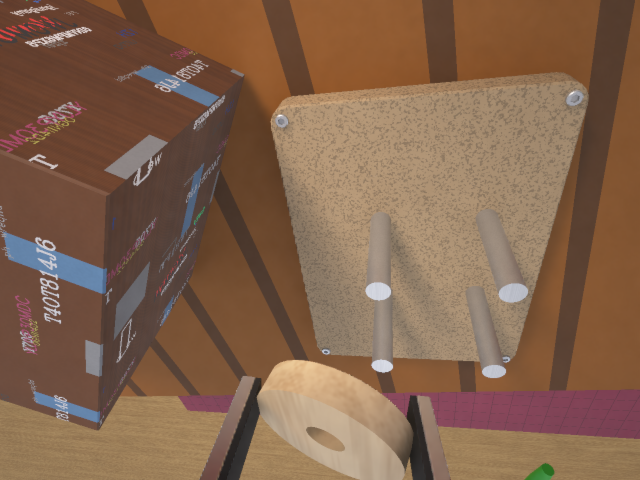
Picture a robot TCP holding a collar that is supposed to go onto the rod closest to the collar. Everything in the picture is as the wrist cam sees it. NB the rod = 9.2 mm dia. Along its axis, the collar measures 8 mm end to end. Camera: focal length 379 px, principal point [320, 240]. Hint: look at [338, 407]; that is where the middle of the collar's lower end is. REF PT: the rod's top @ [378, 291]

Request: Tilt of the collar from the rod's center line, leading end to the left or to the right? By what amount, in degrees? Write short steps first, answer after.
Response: Leading end at [338, 407]
10 mm back along its center line: [322, 445]
If it were straight, that would be at [333, 448]
The difference has a component of 11.9 px to the left
At about 4.22 px/mm, that's 11.9 / 4.22 = 2.8 mm
Its back end leans asin(2.8 / 10) = 16° that way, so its leading end points to the right
Answer: 16 degrees right

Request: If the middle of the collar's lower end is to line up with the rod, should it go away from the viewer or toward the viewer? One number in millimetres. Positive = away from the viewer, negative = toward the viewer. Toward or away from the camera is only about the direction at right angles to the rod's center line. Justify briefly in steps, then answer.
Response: Leading end at [338, 407], rod at [378, 291]
Gap along the axis ≈ 48.9 mm
Pushed straight on, it lands at [353, 277]
Its miss has a component of 11.9 px toward the viewer
Scale that way ≈ 2.0 px/mm
Offset = 11.9 / 2.0 = 6.0 mm
Answer: 6.0

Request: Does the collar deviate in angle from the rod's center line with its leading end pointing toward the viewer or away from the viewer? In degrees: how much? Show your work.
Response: Leading end at [338, 407]
10 mm back along its center line: [322, 445]
If it were straight, that would be at [333, 448]
The difference has a component of 1.5 px away from the viewer
At about 1.93 px/mm, that's 1.5 / 1.93 = 0.8 mm
Its back end leans asin(0.8 / 10) = 5° that way, so its leading end points toward the viewer
Answer: 5 degrees toward

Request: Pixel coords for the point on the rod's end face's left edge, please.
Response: [365, 290]

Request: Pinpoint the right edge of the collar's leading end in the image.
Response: [413, 440]

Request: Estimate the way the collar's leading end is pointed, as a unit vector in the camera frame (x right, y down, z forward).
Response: [0.42, -0.62, 0.66]

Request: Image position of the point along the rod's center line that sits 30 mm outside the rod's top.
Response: [375, 362]
